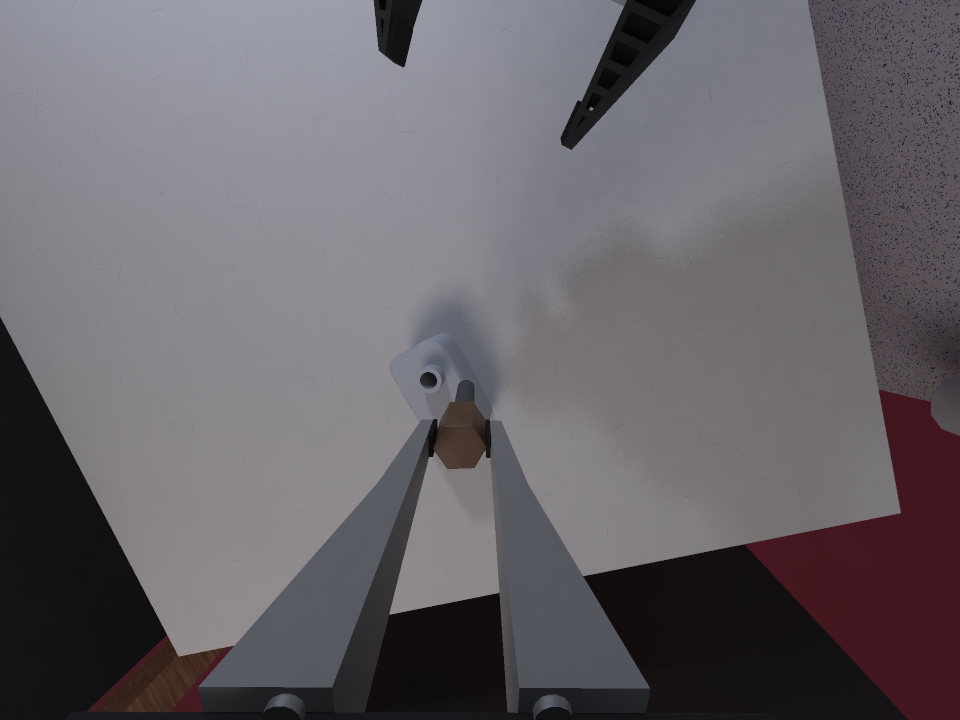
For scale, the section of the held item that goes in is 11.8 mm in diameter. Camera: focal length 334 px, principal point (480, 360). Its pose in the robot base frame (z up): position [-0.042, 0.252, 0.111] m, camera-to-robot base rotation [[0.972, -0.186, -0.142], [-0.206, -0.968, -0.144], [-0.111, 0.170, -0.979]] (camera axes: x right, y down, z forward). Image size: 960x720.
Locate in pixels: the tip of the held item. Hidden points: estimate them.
(466, 387)
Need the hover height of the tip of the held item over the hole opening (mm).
3.5 mm
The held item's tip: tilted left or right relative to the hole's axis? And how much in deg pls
left, 7 deg
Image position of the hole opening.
(428, 380)
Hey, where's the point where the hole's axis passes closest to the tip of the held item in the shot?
(427, 381)
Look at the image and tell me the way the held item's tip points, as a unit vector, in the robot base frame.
[-0.11, 0.07, -0.99]
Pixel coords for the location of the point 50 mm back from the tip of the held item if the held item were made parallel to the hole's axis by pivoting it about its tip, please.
(452, 410)
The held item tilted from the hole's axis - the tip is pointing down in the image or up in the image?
up
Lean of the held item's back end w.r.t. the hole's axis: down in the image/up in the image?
down
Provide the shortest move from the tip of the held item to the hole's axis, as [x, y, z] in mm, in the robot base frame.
[-26.1, 9.0, 0.0]
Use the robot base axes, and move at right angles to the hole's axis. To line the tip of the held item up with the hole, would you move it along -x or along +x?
-x
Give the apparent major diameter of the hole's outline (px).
18 px
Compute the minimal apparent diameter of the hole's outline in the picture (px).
17 px
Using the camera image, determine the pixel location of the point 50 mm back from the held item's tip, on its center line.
(463, 415)
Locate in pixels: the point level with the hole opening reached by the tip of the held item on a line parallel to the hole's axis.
(466, 386)
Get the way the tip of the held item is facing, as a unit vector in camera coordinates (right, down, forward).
[-0.01, -0.22, 0.98]
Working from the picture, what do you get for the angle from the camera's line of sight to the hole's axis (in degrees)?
20 deg
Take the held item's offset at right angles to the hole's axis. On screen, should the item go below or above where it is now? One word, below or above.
above
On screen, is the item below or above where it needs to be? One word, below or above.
below
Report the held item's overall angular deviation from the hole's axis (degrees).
7 deg
